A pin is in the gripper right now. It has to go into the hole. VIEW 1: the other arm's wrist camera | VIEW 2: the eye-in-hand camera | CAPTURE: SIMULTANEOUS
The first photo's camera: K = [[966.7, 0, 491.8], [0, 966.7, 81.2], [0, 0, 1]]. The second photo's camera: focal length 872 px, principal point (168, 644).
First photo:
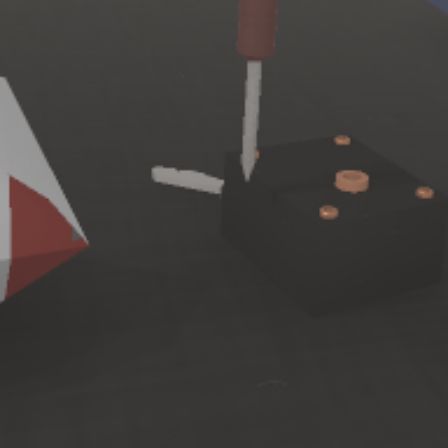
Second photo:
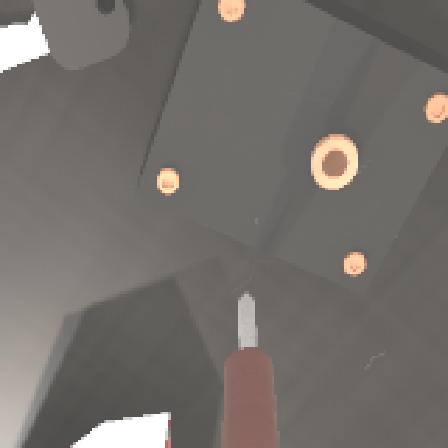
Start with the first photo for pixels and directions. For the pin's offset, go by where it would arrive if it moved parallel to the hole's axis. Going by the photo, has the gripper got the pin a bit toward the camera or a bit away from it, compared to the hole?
A bit toward the camera, 11 mm.
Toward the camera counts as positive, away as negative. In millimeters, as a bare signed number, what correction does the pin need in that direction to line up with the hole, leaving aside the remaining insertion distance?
-11
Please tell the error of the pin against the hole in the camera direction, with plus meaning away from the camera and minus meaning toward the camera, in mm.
-11 mm
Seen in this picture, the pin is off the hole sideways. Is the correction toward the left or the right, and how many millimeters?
Toward the right, 29 mm
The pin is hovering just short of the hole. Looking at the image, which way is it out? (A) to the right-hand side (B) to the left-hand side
B
